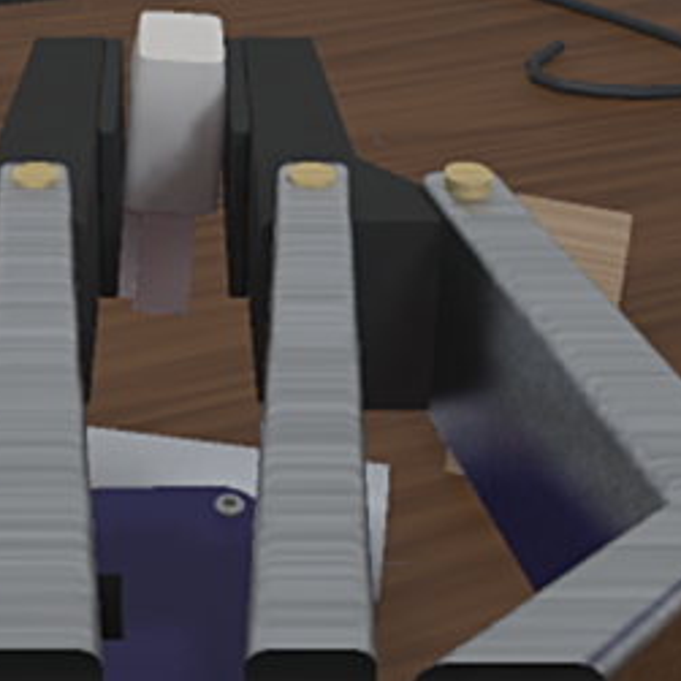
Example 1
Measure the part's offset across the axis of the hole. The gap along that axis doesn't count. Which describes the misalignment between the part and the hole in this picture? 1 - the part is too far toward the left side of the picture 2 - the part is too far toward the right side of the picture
2

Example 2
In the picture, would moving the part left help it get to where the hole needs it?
Yes

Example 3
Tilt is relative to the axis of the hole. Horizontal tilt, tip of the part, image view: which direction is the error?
Left

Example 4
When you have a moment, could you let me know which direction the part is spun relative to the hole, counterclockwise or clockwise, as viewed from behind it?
Clockwise

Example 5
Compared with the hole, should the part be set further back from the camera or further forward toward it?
Further forward

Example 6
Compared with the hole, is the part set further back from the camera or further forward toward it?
Further back
